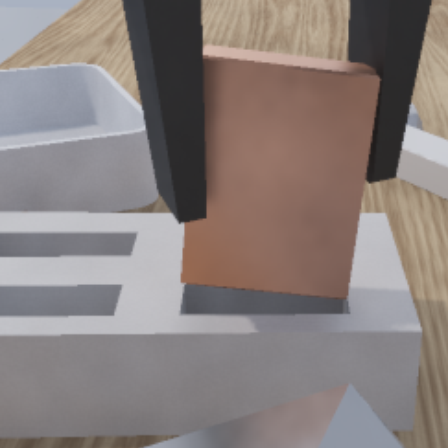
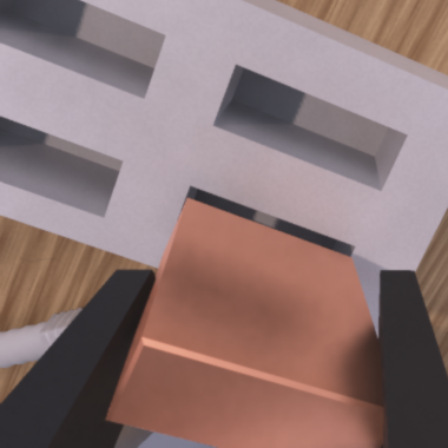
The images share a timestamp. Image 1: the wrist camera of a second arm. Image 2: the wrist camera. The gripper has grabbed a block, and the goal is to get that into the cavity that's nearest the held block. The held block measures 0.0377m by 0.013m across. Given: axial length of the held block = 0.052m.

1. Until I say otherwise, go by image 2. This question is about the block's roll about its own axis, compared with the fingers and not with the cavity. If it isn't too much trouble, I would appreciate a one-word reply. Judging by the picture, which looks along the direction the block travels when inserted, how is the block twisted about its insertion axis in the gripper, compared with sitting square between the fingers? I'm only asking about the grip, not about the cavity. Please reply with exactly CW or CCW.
CW

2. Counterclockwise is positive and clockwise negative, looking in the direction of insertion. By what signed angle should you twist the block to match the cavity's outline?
+2°

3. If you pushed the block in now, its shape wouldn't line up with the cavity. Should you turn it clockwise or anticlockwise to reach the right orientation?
Turn it anticlockwise.

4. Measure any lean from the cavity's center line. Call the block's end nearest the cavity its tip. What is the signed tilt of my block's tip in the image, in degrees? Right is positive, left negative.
-6°

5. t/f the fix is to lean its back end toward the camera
false

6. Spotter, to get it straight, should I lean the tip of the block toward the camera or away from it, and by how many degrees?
Toward the camera, 3°

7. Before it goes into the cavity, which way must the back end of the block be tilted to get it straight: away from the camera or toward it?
The back end must be tilted 3° away from the camera.
